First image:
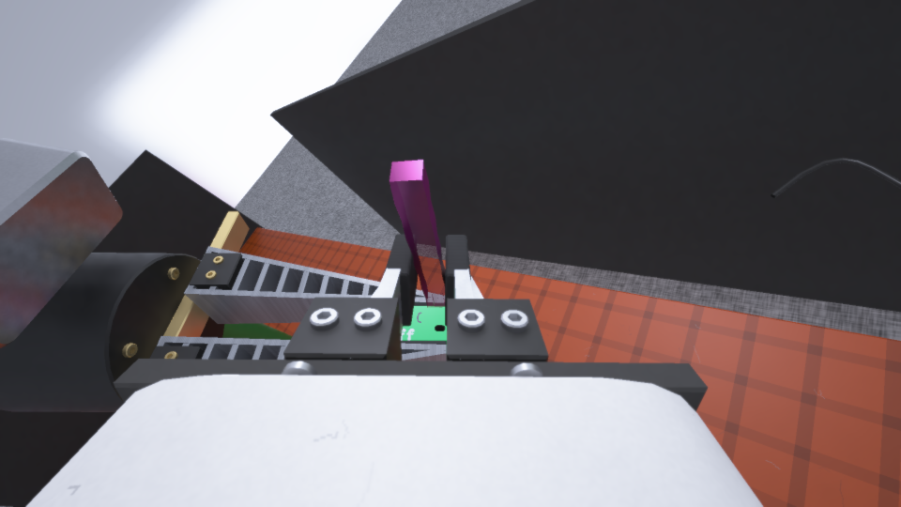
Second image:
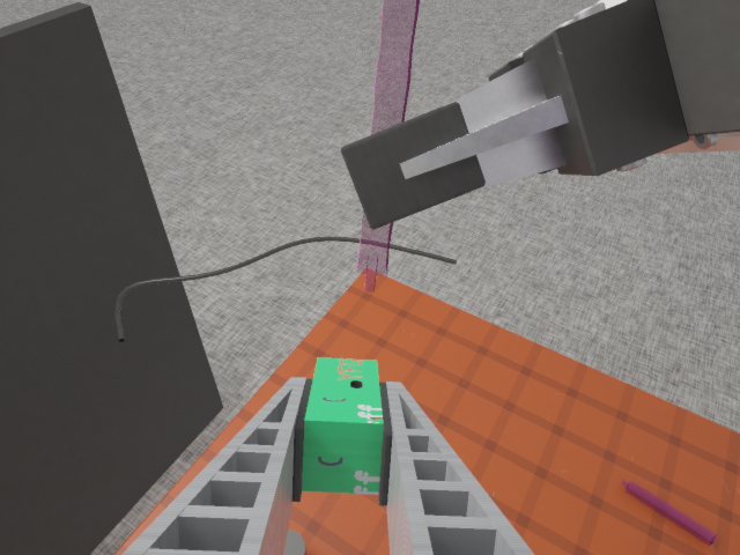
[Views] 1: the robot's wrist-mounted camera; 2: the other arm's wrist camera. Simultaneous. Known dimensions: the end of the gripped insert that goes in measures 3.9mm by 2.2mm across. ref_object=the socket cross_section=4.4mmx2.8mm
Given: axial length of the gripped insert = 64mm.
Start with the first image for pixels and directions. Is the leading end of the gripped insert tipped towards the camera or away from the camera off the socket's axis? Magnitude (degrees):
Away, 2°
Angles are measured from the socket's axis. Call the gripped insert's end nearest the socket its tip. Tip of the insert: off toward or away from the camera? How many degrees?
Away, 2°
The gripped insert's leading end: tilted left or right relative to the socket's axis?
Right
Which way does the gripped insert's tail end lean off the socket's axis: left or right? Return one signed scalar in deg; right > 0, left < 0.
-6
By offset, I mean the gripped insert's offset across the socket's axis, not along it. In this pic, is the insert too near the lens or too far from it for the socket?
Too near
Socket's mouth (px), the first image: (439, 328)
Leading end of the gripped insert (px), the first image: (439, 304)
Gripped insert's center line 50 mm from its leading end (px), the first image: (417, 213)
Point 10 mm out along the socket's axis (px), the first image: (439, 317)
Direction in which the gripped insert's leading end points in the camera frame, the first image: [0.09, 0.57, 0.82]
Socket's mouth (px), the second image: (356, 384)
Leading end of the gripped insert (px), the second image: (369, 289)
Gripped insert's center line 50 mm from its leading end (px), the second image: (395, 51)
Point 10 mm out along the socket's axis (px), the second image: (358, 344)
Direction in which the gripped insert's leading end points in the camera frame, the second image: [-0.10, 0.95, 0.31]
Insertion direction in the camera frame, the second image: [-0.06, 0.98, 0.21]
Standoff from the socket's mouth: 23.1 mm
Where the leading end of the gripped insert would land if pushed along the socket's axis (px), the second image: (363, 384)
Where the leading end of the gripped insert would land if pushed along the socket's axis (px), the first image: (440, 332)
